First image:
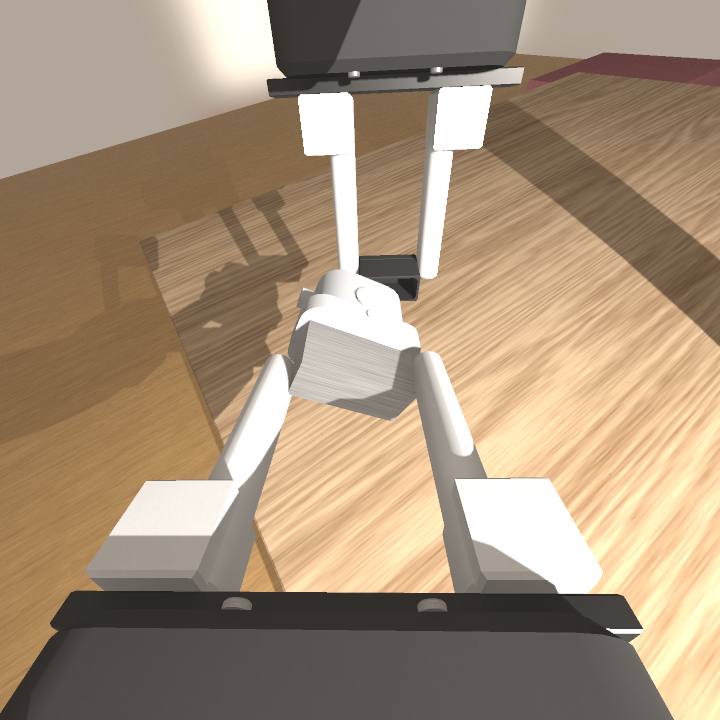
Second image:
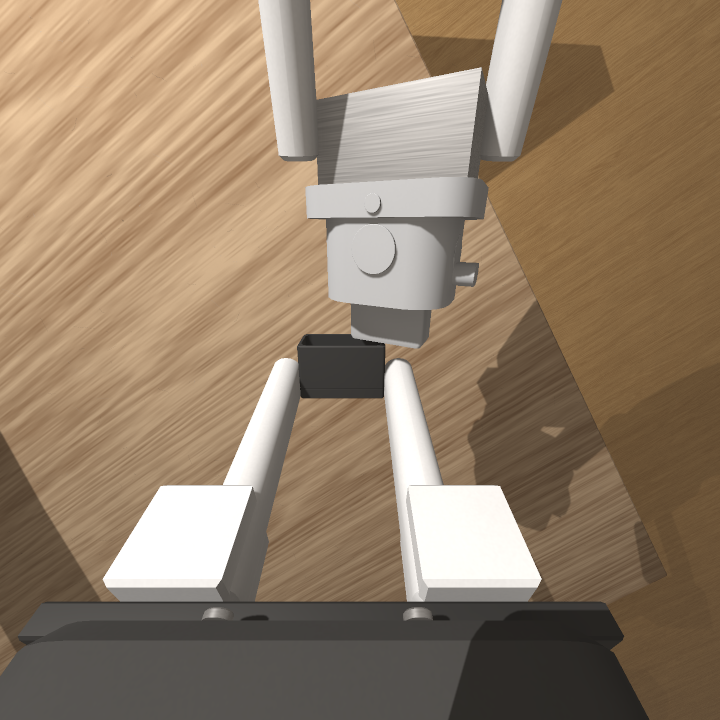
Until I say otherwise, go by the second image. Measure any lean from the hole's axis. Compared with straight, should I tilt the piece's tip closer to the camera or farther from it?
Closer to the camera.
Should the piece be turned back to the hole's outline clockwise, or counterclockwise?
counterclockwise
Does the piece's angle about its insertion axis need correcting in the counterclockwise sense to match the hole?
Yes.
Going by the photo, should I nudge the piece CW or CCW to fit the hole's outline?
Nudge it 26° CCW.
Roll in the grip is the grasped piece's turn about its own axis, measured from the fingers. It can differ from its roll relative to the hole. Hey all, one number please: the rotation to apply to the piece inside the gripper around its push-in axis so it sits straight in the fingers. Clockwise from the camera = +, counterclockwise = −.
-26°
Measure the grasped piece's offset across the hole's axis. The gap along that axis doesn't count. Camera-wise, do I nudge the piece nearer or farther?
farther
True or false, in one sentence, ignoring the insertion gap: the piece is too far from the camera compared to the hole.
False, it is not too far from the camera.
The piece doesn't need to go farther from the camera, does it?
Yes, it does.
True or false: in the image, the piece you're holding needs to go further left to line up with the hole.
True
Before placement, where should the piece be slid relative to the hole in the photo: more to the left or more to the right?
It should be slid more to the left.
